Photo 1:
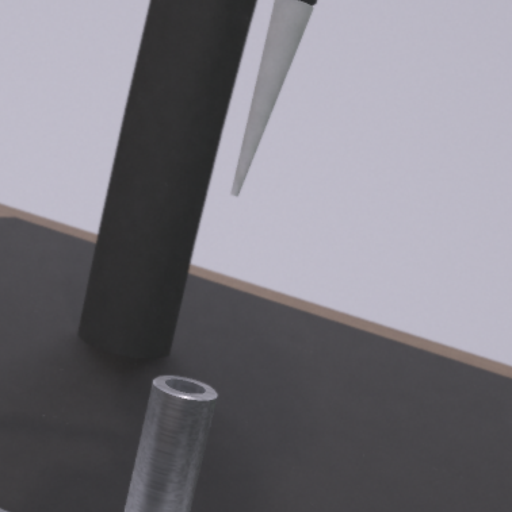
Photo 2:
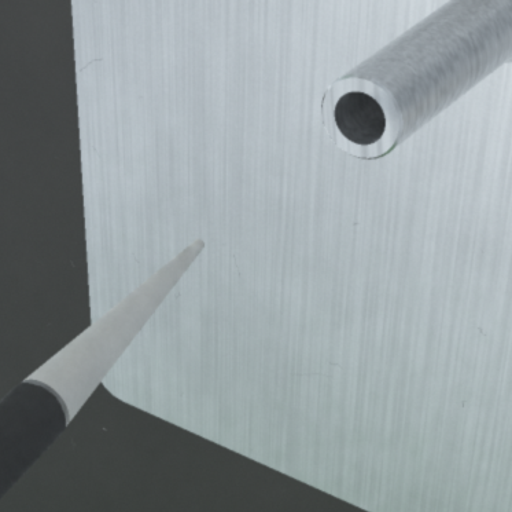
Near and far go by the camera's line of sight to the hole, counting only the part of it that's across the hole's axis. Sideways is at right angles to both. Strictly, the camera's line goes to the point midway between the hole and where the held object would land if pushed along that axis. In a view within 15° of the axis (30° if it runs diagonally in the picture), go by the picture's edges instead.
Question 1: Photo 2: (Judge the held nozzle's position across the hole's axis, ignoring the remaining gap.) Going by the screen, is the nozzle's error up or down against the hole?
The error is down on the screen.
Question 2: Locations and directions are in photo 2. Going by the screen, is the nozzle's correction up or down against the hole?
The correction is up on the screen.
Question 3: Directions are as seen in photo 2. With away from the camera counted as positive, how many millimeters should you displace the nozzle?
-0.8 mm
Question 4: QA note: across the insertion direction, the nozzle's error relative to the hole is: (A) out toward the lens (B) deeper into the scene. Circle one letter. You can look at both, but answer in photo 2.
B
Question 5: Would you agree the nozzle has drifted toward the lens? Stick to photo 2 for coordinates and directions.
No
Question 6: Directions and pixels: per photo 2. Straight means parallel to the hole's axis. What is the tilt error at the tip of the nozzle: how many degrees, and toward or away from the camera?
3° away from the camera
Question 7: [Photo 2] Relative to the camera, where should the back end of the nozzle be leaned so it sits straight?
Away from the camera
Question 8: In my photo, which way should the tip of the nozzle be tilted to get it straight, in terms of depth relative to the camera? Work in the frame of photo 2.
Toward the camera
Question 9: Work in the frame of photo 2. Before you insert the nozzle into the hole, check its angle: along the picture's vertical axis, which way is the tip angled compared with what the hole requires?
Up
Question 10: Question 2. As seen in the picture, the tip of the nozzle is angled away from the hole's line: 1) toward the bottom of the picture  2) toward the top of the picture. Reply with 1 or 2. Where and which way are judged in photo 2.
2
